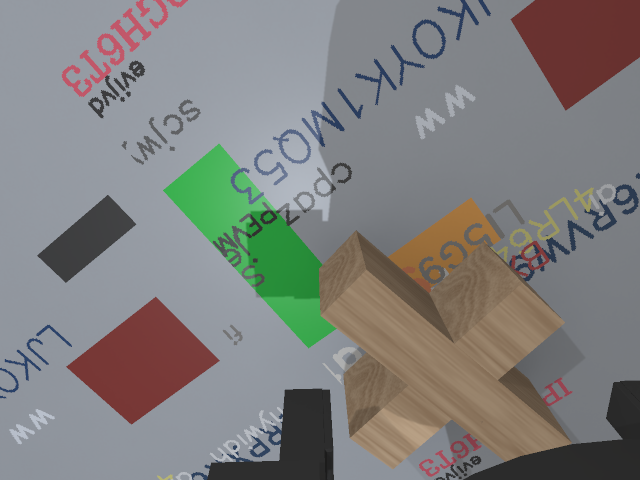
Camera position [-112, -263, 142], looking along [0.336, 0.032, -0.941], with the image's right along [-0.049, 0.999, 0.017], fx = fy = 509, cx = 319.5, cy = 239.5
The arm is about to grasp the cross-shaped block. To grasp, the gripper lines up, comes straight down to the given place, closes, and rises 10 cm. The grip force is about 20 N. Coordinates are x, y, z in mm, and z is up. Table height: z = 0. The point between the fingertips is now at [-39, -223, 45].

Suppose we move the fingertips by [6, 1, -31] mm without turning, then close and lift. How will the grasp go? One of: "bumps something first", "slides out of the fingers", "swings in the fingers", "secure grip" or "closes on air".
secure grip
